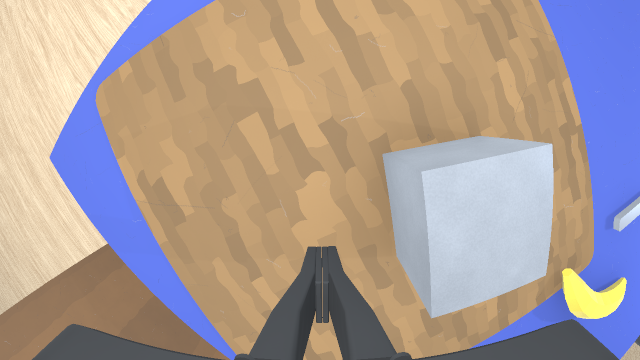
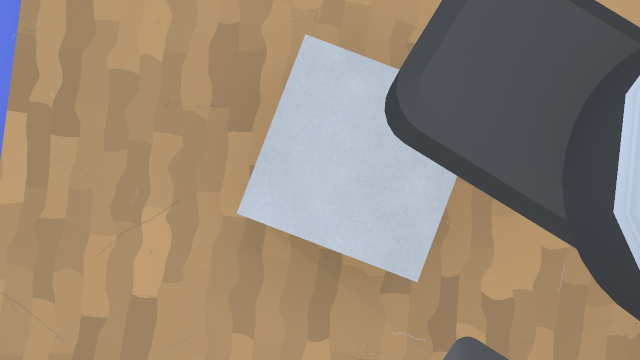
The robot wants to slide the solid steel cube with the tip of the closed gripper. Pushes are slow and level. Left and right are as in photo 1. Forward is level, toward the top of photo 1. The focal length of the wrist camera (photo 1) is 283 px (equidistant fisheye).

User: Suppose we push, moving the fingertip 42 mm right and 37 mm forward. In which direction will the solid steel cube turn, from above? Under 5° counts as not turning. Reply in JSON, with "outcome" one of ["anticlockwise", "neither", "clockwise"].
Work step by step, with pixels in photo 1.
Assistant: The push goes from (322, 264) to (413, 190).
In photo 1, it goes mostly right.
The center of mass is at (464, 211). Projected to the push's height, it's at (456, 206).
The push's line passes above the center of mass.
Pushing right, above the center of mass, turns it clockwise.
Answer: {"outcome": "clockwise"}

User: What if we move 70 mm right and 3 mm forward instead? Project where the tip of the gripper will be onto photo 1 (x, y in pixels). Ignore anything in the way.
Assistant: (455, 253)

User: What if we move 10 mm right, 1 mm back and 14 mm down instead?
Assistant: (340, 254)

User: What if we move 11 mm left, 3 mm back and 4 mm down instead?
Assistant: (300, 266)

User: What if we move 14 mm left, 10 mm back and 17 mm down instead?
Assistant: (296, 266)
